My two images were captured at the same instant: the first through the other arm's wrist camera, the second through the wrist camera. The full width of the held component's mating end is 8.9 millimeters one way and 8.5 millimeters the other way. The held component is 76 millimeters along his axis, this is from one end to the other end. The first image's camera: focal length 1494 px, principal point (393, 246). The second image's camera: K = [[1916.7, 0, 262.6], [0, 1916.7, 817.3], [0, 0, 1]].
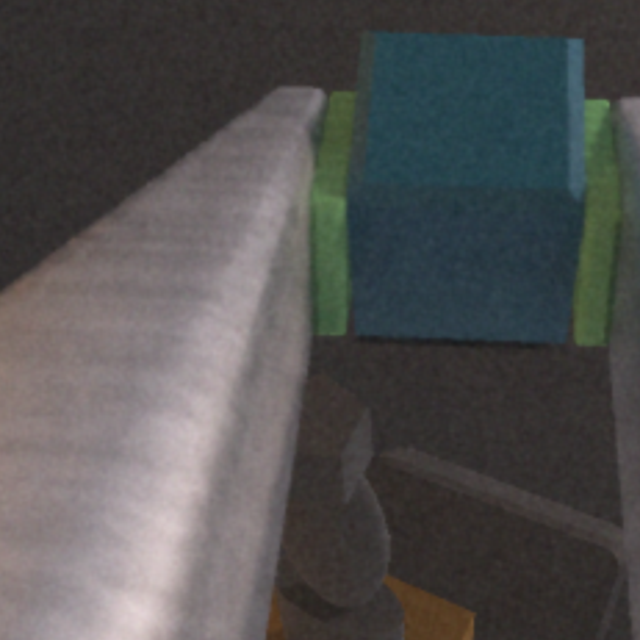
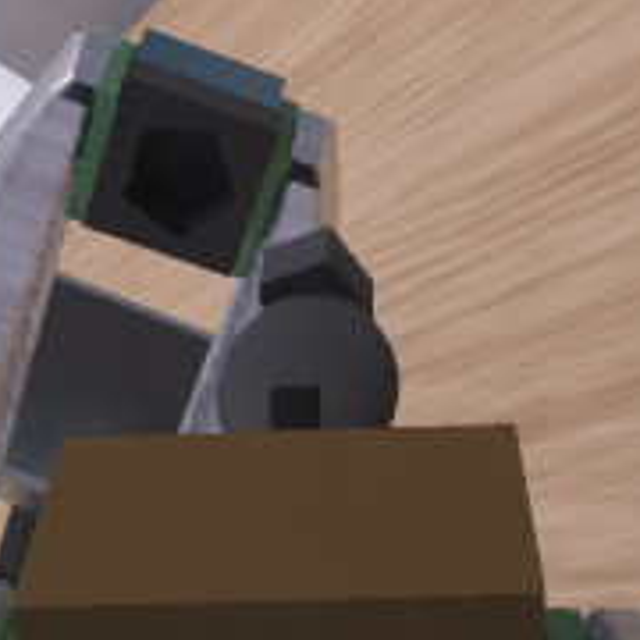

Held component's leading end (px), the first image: (315, 416)
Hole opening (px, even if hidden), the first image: (461, 313)
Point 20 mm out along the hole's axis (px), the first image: (456, 434)
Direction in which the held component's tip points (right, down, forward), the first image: [-0.02, -0.58, -0.81]
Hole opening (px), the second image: (179, 179)
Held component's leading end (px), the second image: (313, 280)
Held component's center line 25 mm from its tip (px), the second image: (307, 399)
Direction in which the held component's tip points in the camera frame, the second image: [0.04, -0.56, 0.83]
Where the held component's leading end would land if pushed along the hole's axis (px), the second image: (313, 213)
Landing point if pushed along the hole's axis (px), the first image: (299, 293)

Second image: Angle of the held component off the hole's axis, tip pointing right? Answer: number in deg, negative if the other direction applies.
1

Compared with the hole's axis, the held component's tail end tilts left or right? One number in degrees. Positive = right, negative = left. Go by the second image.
-1

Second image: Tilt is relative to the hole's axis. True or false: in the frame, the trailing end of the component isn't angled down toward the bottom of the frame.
False

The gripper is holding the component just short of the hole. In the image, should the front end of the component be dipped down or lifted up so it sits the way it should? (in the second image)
down

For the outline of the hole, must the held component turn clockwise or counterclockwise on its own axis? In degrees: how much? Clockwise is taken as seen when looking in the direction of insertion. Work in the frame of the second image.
22° clockwise

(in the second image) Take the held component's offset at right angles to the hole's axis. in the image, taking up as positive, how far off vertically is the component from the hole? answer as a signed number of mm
-2.8 mm

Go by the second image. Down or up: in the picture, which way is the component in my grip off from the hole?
down

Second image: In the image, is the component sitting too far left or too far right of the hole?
Right

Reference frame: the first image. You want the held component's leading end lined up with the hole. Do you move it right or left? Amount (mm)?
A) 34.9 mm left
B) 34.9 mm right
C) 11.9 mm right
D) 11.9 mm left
C

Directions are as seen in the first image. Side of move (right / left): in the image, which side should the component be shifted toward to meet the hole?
Right

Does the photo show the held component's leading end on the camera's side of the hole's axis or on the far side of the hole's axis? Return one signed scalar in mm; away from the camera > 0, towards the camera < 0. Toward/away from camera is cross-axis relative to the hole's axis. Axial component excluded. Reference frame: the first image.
2.4

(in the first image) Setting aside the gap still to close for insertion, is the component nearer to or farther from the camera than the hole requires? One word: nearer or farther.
farther
